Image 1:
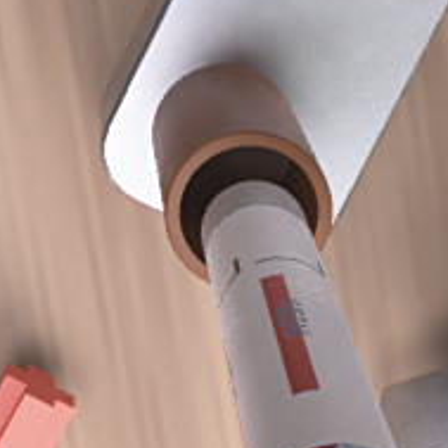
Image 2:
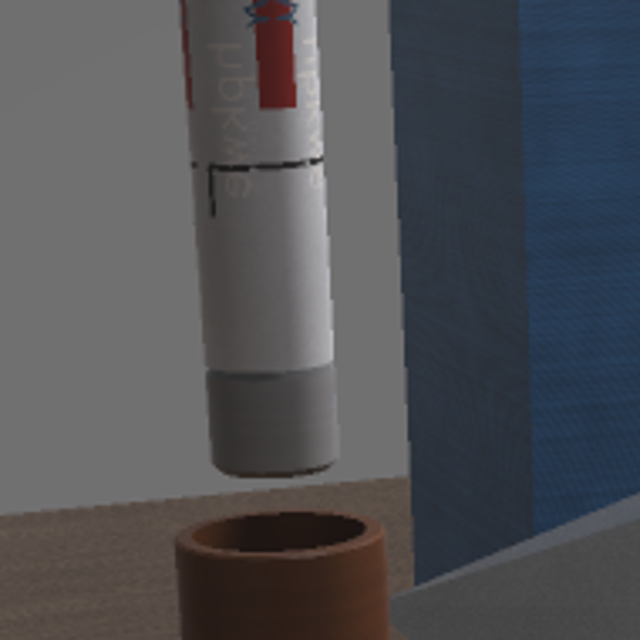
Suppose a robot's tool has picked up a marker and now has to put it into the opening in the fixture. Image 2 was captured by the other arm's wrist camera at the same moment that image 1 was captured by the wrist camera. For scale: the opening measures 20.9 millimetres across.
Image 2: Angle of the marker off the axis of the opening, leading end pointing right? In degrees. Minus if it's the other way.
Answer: 0
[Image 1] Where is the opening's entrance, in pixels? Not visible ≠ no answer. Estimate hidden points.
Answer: (248, 213)
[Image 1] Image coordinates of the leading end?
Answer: (253, 229)
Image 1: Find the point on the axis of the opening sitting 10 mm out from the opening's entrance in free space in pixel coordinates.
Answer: (255, 233)
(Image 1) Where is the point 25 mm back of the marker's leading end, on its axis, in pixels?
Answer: (270, 287)
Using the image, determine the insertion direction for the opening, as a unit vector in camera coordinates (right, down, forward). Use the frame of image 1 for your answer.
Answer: [0.02, -0.18, 0.98]
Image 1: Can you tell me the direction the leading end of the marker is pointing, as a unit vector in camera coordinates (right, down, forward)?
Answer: [0.02, -0.18, 0.98]
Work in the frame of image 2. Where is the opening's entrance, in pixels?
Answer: (279, 531)
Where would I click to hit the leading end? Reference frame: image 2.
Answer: (275, 467)
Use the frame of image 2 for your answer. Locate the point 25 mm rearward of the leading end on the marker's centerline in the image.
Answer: (262, 253)
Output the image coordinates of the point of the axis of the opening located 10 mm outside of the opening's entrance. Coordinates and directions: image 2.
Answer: (274, 448)
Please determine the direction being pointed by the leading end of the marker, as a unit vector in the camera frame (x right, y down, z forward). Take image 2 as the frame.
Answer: [0.03, 0.93, 0.36]
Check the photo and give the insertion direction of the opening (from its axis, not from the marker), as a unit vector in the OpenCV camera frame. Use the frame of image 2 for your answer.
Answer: [0.03, 0.94, 0.35]
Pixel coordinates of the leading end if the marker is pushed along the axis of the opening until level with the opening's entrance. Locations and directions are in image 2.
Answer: (279, 531)
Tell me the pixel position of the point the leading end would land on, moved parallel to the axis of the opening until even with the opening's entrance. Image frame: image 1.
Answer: (248, 213)
